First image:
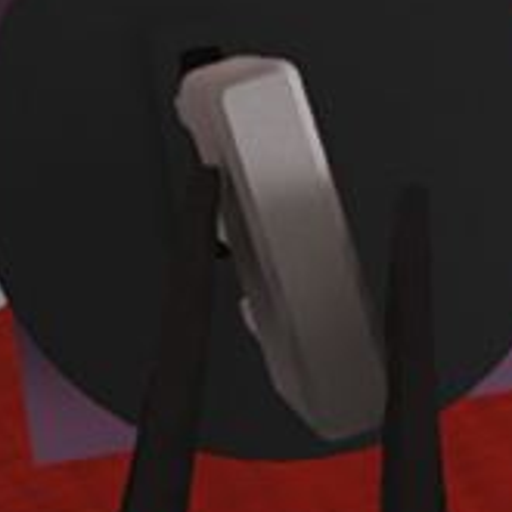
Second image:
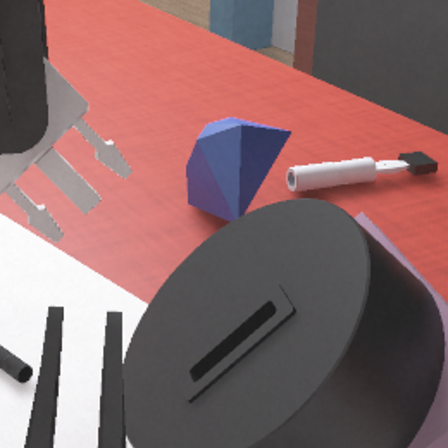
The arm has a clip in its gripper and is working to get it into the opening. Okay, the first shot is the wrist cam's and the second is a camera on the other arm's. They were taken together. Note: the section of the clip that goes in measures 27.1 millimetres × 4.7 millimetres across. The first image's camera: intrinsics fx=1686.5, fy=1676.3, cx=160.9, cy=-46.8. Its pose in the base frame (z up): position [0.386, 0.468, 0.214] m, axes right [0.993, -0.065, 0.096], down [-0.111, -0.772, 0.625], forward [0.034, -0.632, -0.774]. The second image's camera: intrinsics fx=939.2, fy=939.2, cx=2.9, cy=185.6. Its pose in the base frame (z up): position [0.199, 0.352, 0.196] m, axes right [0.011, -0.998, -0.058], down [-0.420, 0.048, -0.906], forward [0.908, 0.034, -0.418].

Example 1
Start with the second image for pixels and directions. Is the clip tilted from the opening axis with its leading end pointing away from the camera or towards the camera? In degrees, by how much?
towards, 7 degrees

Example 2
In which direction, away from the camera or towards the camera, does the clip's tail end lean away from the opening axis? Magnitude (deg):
away, 7 degrees

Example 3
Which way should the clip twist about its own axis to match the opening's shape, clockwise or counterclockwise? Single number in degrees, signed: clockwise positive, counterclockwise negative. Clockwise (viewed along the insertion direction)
9

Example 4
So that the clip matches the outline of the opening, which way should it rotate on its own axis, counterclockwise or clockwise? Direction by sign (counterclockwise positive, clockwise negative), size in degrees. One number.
-9

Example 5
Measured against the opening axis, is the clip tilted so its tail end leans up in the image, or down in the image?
up

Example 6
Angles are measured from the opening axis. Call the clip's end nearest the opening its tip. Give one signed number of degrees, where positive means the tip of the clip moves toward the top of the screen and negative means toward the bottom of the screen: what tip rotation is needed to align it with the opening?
6

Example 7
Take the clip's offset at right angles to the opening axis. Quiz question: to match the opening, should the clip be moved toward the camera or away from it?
Away from it

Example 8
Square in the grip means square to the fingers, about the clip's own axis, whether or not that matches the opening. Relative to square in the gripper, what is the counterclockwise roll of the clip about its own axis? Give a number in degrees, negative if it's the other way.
22
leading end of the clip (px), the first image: [232, 205]
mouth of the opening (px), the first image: [216, 151]
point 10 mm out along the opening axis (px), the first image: [217, 153]
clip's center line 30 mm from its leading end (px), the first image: [293, 242]
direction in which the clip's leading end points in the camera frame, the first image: [-0.13, 0.04, 0.99]
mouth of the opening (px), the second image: [232, 341]
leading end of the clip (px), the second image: [92, 205]
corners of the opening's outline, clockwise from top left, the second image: [188, 370], [270, 298], [277, 311], [194, 384]
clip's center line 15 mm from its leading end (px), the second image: [48, 160]
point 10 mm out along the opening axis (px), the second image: [205, 319]
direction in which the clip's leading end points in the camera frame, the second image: [0.69, 0.69, 0.20]
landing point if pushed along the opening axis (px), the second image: [243, 330]
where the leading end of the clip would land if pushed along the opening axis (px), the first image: [224, 181]

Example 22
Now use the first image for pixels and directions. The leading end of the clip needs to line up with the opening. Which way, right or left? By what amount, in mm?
left, 1.0 mm

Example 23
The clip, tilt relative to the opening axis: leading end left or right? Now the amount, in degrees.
left, 9 degrees

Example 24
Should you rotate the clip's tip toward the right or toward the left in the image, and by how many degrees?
Toward the right, 9°
